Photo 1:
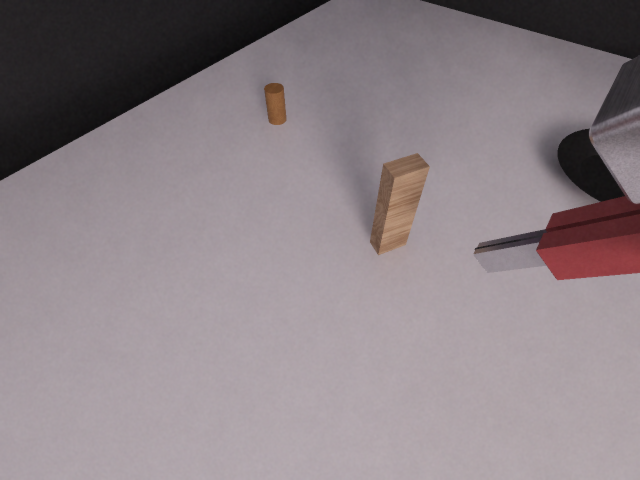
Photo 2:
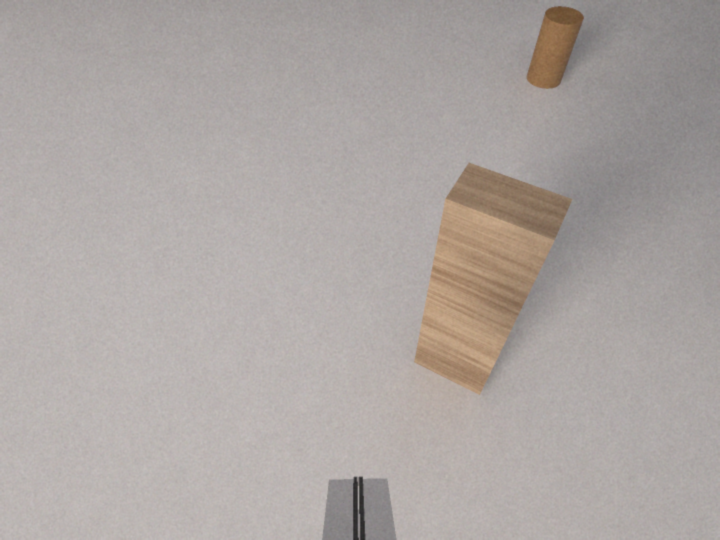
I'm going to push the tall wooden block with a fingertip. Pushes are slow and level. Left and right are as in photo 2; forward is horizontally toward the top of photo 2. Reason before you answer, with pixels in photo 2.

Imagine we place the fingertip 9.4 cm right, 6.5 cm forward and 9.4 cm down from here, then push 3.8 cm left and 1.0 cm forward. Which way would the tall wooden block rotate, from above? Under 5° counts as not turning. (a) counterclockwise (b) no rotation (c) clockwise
Center of mass: (475, 299)
Path: (568, 400) to (480, 378)
Looking along the push, its line passes 1.2 cm left of the center of mass.
Pushing on the left turns it clockwise.
Answer: c
